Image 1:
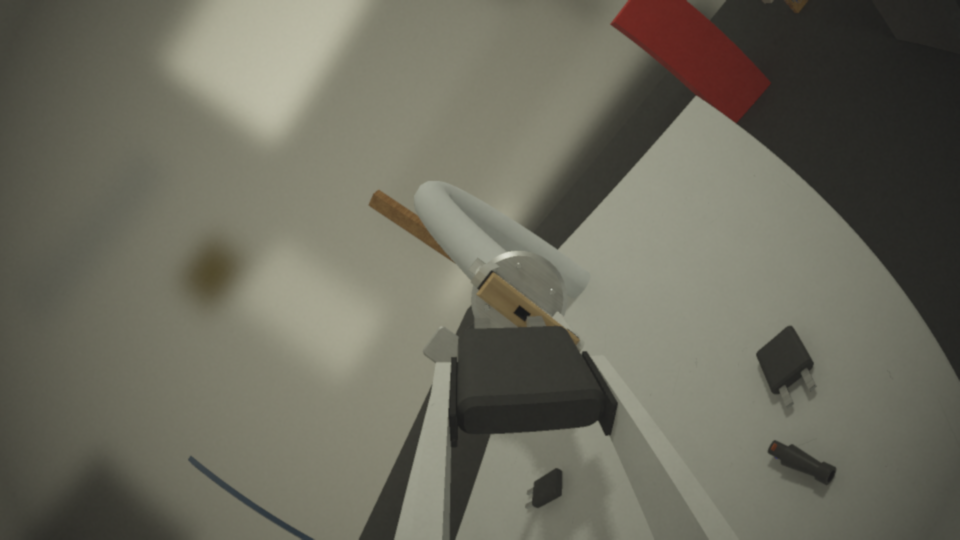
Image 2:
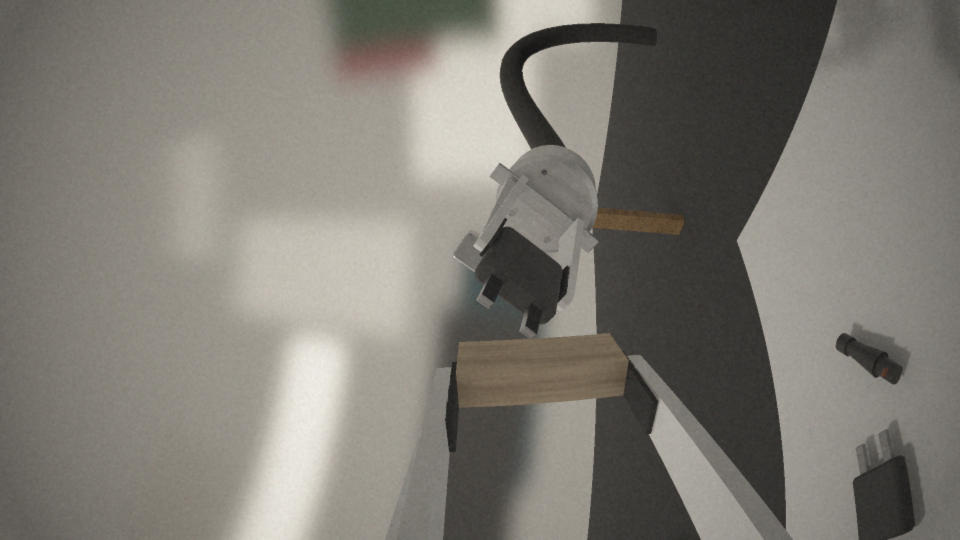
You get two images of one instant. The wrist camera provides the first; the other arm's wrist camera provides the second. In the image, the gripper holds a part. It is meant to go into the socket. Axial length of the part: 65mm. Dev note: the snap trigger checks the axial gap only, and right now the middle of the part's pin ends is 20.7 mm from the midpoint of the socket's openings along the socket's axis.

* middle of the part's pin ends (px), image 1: (508, 321)
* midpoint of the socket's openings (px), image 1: (540, 327)
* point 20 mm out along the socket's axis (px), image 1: (544, 333)
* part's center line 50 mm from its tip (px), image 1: (526, 388)
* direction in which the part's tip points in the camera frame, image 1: [-0.04, -0.29, 0.96]
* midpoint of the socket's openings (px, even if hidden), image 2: (554, 351)
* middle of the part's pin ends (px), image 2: (506, 318)
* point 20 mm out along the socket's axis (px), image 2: (545, 328)
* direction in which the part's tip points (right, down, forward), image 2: [-0.25, 0.44, -0.86]
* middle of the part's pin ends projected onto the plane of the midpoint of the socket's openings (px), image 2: (510, 341)
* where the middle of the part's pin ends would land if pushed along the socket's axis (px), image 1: (507, 315)

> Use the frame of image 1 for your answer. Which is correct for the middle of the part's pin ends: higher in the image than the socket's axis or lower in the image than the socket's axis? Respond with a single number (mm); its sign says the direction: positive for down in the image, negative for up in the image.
-5.6

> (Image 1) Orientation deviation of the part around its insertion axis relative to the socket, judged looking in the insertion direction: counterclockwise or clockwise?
counterclockwise

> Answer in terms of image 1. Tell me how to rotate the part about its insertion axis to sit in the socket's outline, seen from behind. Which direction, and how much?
Clockwise, 38 degrees

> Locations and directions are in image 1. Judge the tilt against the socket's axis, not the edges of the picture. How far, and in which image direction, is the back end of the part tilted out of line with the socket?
6° to the right

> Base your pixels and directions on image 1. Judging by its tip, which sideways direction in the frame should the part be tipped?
Right

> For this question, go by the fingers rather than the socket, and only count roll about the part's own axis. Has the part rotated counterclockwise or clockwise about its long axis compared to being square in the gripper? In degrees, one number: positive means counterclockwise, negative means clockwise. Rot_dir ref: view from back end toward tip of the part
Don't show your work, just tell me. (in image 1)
0

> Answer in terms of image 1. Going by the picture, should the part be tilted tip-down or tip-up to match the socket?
tip-down
